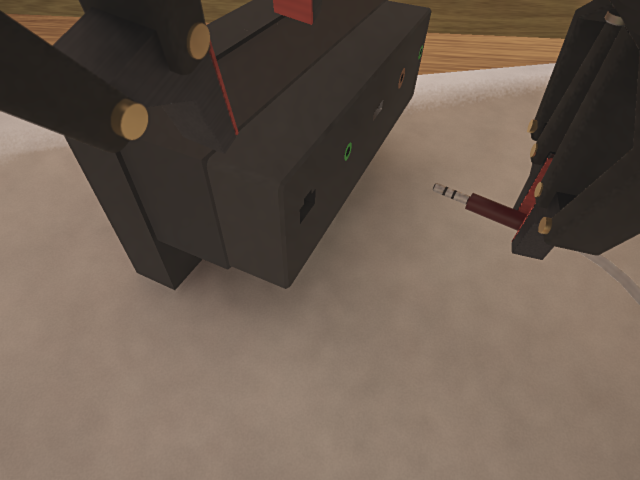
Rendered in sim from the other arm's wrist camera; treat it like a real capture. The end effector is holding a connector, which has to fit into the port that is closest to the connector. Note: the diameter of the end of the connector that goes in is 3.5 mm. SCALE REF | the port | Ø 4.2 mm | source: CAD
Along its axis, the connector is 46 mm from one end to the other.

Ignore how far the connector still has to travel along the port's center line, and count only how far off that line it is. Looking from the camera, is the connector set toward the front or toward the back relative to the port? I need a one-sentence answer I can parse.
It is set toward the back.
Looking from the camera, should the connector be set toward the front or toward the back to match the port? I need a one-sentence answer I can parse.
It should be set toward the front.
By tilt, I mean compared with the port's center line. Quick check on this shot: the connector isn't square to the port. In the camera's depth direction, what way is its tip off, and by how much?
Away from the camera, 8°
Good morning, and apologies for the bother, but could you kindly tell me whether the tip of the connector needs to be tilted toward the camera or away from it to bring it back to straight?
Toward
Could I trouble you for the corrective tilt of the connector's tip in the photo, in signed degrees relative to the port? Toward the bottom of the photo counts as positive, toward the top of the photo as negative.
+5°
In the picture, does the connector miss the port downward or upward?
It misses downward in the picture.
